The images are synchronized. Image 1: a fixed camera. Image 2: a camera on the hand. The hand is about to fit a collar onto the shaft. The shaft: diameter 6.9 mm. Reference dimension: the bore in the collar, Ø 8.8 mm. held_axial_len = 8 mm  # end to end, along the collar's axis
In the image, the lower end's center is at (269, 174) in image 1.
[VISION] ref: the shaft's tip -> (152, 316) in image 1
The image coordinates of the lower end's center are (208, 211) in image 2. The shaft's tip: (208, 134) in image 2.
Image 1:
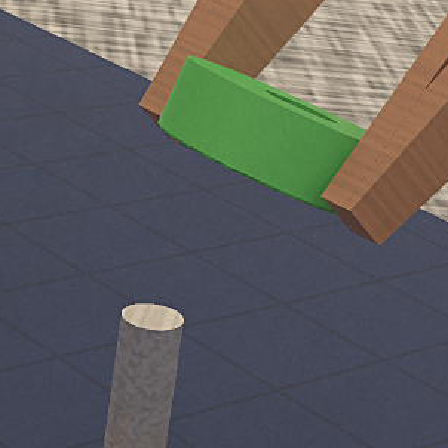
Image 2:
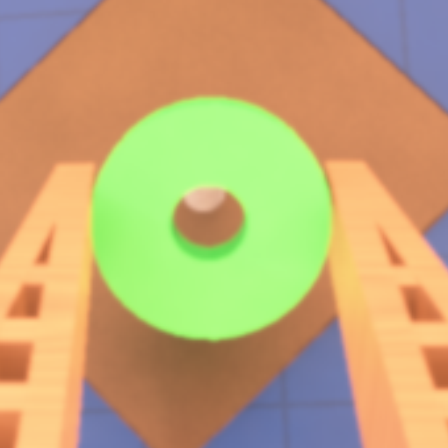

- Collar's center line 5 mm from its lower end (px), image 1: (288, 133)

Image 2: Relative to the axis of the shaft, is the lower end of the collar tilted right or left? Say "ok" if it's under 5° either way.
ok

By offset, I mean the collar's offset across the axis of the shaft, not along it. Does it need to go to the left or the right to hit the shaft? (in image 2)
right

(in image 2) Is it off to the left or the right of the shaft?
left
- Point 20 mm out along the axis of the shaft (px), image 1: (176, 144)
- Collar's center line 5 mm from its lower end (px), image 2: (208, 218)
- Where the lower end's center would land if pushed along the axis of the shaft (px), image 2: (205, 233)
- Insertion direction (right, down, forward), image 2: [0.13, 0.13, 0.98]
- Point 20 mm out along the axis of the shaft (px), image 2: (213, 91)

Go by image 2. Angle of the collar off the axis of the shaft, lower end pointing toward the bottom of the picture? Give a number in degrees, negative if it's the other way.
-20

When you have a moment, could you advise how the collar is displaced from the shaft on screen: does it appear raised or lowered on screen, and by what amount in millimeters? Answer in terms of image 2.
Lowered, 13.6 mm

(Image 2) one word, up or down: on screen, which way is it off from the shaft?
down
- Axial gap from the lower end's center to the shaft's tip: 15.1 mm
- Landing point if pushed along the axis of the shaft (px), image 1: (250, 299)
